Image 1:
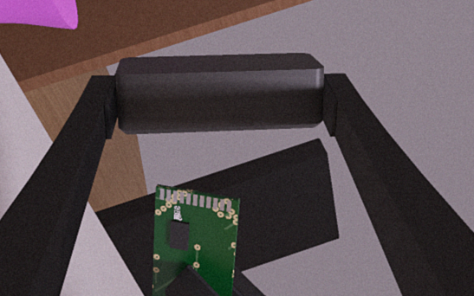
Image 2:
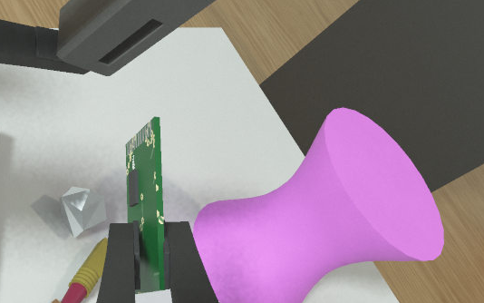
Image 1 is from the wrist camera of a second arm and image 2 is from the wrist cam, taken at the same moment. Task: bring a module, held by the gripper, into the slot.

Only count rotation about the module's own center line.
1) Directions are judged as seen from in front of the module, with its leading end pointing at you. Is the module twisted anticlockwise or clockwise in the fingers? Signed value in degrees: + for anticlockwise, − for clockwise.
17

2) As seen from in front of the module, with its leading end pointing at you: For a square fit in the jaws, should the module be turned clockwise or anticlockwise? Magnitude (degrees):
clockwise, 17°

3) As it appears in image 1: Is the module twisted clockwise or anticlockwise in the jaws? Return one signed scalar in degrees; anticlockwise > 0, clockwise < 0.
17

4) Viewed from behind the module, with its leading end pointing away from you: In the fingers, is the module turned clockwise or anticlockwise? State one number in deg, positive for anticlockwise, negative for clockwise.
-17
